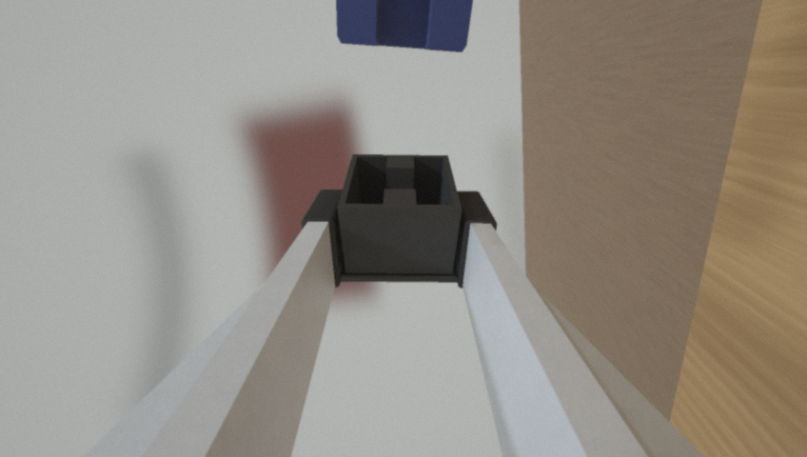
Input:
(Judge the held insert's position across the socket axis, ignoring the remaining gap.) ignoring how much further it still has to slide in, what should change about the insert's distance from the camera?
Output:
make it closer
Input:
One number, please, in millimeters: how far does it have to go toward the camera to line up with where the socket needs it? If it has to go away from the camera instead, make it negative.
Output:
+3 mm
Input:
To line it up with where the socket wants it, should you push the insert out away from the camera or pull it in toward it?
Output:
Pull in
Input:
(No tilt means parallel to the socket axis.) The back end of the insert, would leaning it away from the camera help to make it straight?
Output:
No
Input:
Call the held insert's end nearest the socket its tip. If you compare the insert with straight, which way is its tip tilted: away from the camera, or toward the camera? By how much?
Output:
Toward the camera, 7.6 degrees
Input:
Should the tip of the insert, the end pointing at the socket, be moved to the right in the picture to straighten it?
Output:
Yes
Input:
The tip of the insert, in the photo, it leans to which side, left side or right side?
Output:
left
